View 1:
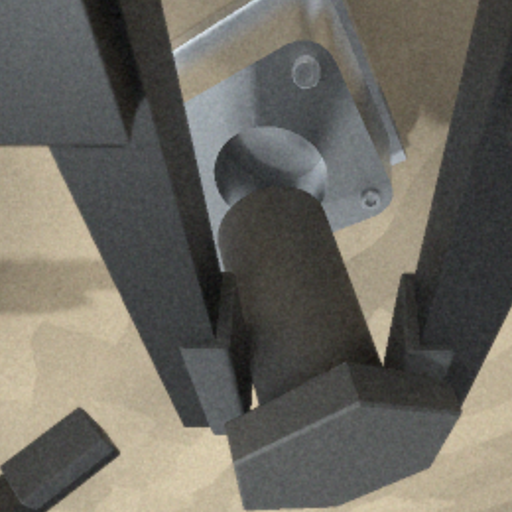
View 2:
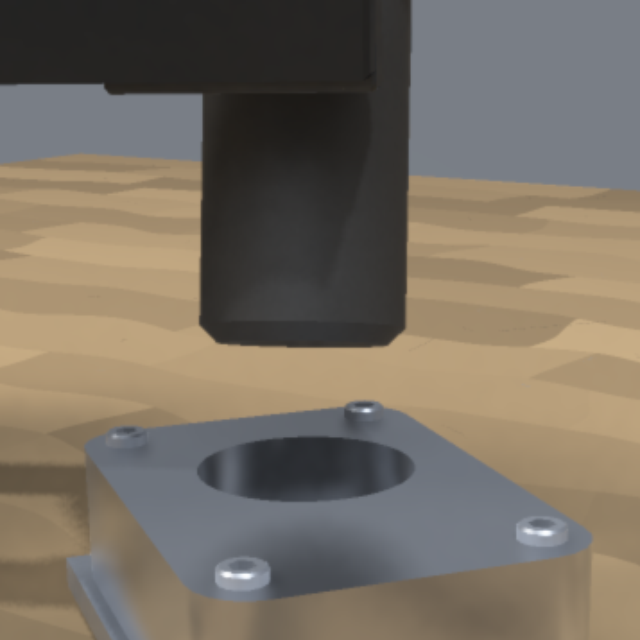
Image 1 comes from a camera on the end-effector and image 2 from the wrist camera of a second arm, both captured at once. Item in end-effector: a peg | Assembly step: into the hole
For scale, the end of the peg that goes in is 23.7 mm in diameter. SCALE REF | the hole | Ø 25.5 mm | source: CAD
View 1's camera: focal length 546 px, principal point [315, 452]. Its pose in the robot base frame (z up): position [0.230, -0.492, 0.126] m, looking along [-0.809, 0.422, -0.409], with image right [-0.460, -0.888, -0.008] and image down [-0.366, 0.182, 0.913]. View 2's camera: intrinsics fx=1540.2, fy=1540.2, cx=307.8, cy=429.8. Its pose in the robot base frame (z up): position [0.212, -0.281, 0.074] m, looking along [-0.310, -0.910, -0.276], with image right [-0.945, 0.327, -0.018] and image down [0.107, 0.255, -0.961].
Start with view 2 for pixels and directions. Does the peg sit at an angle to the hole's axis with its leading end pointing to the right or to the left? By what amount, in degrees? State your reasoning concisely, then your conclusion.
Leading end at [302, 344]
20 mm back along its center line: [305, 169]
If it were straight, that would be at [298, 168]
The difference has a component of 6.4 px to the right
At about 8.88 px/mm, that's 6.4 / 8.88 = 0.7 mm
Its back end leans asin(0.7 / 20) = 2° that way, so its leading end points to the left
So: 2° left

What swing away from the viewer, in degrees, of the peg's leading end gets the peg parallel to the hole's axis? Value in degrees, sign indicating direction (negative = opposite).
15

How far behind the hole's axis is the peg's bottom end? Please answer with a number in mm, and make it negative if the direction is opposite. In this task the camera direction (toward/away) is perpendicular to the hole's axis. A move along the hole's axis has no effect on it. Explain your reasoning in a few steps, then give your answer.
View 2: leading end at [302, 344], hole at [306, 467]
View 1: leading end at [271, 228], hole at [271, 180]
Let g be the gap along the axis, d the offset away from view 2's camera, and s the offset to the right in view 2
s ≈ -0.2 mm
In view 2 it looks 14.1 mm out along the axis: 0.95 g + 0.3 d = 14.1
In view 1 it looks 0.5 mm across the axis (right is positive): 0.96 d + 0.27 s = 0.5
Solving: g = 14.7 mm, d = 0.6 mm
So: 0.6
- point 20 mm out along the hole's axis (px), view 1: [267, 248]
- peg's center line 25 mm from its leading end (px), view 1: [299, 320]
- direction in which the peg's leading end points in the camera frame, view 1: [-0.26, -0.88, 0.40]
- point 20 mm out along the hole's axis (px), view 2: [302, 298]
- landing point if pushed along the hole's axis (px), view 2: [304, 465]
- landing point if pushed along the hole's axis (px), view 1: [273, 179]
